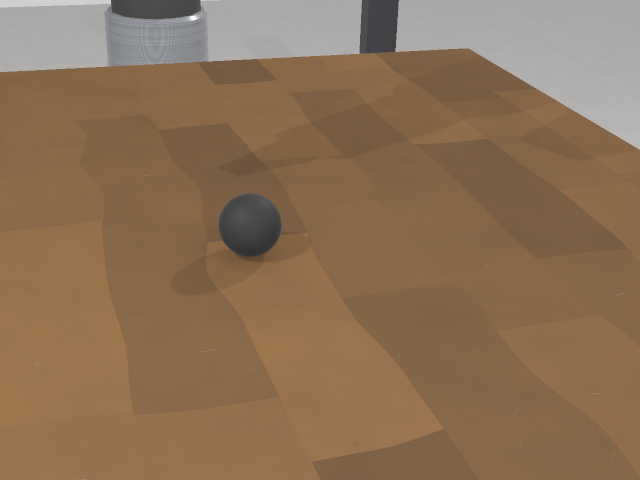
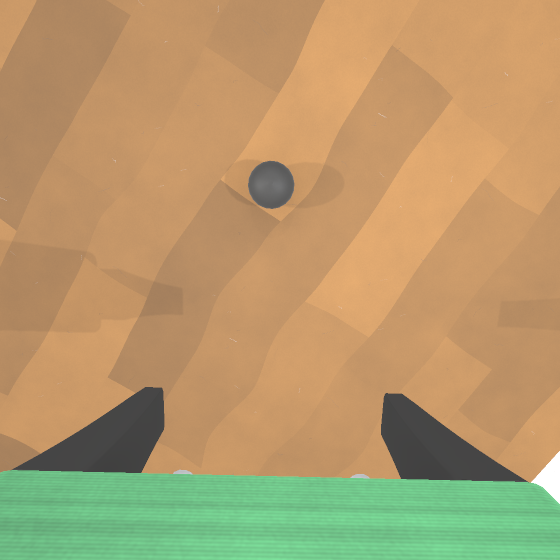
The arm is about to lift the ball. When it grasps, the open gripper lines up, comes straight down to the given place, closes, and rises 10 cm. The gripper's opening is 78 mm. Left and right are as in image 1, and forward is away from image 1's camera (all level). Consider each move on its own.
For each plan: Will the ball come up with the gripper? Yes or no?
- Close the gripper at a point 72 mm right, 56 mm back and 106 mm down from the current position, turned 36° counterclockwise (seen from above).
Yes
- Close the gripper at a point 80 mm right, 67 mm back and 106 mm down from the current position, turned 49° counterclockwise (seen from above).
Yes
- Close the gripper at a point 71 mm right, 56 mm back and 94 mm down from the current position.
No
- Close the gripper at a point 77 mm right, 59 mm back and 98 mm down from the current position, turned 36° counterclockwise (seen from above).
No
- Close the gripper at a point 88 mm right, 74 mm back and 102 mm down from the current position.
No
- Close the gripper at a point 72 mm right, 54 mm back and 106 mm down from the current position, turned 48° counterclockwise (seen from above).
Yes
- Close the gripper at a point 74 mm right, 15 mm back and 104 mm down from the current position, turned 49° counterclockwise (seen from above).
No
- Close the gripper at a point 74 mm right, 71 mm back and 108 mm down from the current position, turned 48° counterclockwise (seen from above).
Yes
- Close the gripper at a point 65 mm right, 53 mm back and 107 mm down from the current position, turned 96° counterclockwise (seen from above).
Yes
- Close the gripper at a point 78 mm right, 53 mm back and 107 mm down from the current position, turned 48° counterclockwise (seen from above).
Yes
